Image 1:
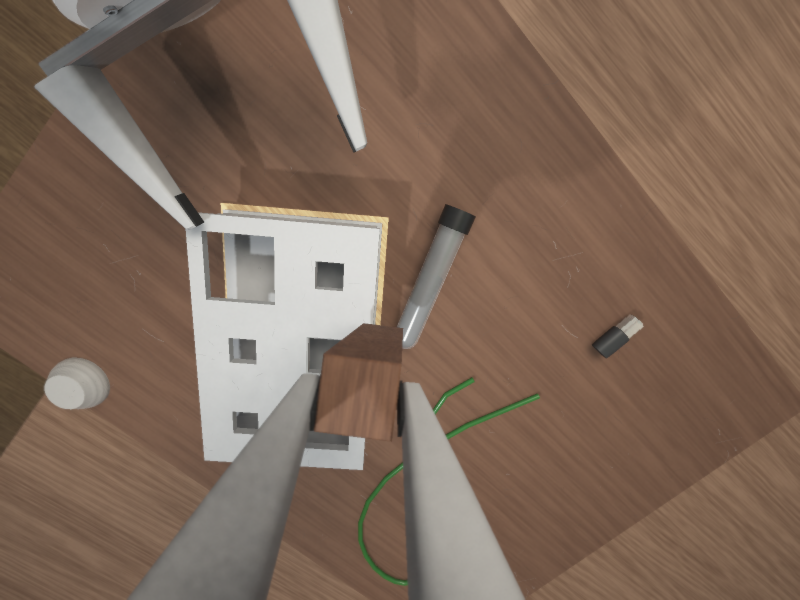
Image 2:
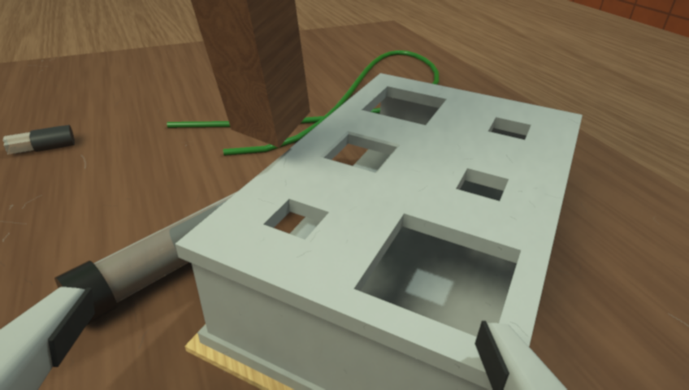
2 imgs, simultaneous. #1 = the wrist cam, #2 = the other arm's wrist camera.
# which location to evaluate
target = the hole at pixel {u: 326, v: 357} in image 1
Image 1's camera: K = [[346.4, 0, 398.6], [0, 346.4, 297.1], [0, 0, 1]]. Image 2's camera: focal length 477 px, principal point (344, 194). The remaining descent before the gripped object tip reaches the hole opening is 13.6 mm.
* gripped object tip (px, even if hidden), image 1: (380, 345)
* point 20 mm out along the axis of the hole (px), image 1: (320, 371)
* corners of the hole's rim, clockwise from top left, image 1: (307, 338), (346, 341), (345, 375), (307, 373)
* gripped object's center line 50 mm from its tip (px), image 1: (373, 361)
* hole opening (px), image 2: (361, 150)
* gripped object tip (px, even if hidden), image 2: (271, 121)
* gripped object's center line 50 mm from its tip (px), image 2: (247, 14)
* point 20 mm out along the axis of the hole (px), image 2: (362, 110)
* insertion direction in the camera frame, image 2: [-0.02, 0.81, 0.59]
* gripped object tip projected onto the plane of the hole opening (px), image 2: (273, 148)
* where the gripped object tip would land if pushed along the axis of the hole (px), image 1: (381, 336)

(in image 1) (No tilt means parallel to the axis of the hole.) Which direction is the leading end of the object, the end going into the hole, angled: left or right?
right

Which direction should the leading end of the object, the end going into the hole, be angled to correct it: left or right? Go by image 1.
left

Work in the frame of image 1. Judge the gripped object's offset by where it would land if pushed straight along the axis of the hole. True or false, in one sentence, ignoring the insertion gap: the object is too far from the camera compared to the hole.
False, it is not too far from the camera.

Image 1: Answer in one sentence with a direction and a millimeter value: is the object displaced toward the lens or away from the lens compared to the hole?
It is displaced 24 mm toward the lens.

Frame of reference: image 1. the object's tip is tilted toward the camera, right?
no

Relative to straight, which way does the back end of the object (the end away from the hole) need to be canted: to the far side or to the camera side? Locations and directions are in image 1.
Far side

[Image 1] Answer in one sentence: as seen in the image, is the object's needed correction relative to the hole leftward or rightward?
Its needed correction is leftward.

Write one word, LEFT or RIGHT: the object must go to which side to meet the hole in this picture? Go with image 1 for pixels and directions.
LEFT

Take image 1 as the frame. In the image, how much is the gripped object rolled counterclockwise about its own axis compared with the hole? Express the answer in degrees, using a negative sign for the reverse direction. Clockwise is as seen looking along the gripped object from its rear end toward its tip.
-2
